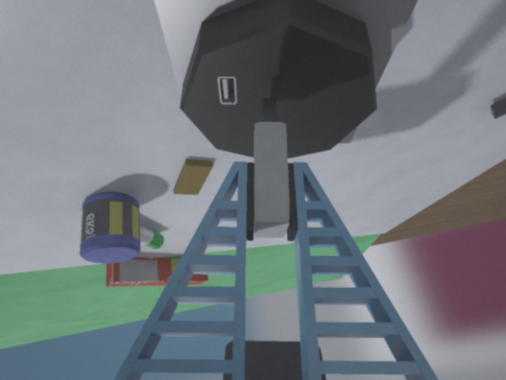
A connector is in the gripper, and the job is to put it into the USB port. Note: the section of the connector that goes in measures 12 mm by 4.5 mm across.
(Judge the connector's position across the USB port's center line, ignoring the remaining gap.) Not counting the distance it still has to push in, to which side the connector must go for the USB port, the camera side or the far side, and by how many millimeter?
To the camera side, 1.7 mm.
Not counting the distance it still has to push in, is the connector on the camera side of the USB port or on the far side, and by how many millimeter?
On the far side, 1.7 mm.
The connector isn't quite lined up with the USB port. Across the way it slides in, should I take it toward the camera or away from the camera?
toward
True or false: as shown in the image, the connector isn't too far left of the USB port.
True
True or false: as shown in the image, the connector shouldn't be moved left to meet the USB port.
False
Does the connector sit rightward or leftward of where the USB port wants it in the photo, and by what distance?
Rightward, 15.1 mm
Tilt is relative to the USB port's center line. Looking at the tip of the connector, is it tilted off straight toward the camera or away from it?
Toward
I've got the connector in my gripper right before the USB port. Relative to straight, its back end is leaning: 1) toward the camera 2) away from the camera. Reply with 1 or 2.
2
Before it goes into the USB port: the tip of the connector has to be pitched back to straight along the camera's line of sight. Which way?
Away from the lens
